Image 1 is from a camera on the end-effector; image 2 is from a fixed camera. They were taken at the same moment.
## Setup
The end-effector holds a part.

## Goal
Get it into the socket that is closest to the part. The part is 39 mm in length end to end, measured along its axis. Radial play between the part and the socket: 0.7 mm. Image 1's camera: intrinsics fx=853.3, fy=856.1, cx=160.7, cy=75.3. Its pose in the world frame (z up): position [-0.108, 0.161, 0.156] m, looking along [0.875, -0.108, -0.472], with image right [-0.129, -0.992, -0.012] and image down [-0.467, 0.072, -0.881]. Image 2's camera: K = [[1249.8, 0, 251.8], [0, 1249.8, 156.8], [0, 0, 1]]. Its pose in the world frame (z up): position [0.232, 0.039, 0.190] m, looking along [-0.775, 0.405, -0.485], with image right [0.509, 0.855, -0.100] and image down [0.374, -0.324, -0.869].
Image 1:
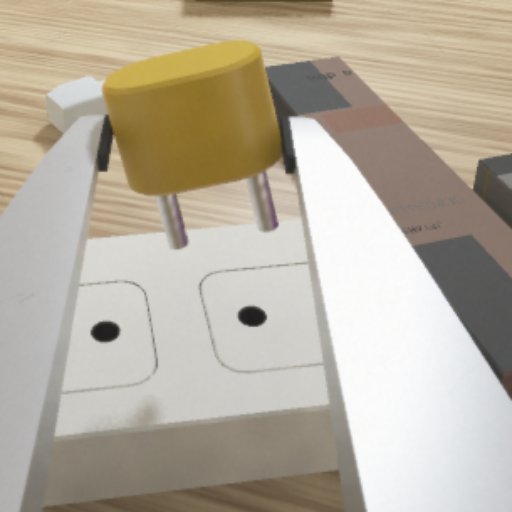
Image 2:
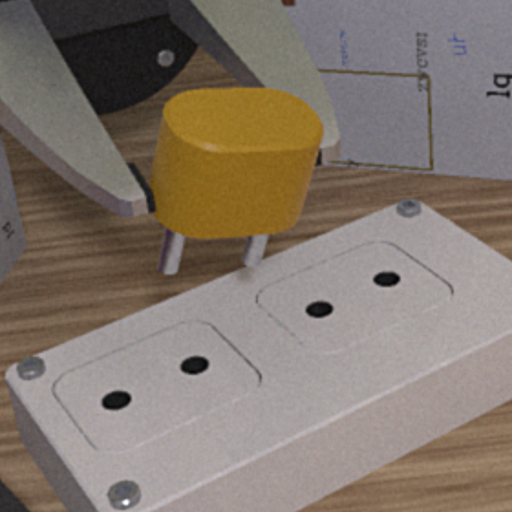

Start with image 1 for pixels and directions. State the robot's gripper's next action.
Swing the part's back end 15° right and 10° to the near side, pivoting on its lower end. Twist it 10° counterclockwise, as seen from its back end. Move the part 1.58 cm right and 0.47 cm to the far side. Then guide it straight in.
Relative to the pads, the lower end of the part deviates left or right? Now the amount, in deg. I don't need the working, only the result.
right, 14°
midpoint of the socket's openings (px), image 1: (293, 311)
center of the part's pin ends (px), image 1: (223, 237)
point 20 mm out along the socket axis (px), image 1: (299, 241)
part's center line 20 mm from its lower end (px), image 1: (201, 150)
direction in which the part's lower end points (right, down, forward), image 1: [0.25, 0.93, 0.26]
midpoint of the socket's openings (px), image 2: (156, 382)
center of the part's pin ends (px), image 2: (209, 265)
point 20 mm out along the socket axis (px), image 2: (142, 307)
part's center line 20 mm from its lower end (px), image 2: (227, 191)
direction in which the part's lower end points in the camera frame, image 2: [-0.20, 0.80, 0.56]
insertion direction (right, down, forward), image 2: [0.10, 0.87, 0.48]
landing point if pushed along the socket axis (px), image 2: (221, 352)
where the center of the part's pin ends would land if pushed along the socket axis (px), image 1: (221, 320)
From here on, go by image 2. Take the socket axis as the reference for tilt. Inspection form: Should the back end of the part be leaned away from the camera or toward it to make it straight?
The back end should be leaned 8° away from the camera.
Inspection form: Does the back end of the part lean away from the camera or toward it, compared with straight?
The back end leans 8° toward the camera.
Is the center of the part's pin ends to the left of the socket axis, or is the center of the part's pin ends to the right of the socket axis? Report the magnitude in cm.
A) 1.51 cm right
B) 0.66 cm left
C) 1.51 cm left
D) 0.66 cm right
A
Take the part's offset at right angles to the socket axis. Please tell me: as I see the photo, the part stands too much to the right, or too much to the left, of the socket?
Too much to the right
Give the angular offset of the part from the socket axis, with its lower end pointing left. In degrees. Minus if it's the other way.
+16
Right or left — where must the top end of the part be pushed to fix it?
It must be pushed to the left.
